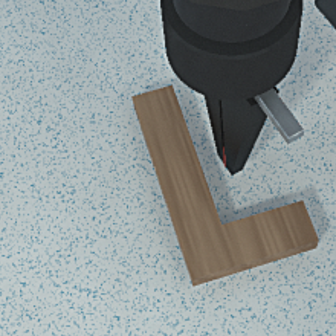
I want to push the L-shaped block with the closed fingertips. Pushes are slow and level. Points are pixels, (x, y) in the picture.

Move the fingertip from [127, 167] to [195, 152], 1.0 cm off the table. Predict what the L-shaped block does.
It slides, and turns clockwise by about 20° (seen from above).
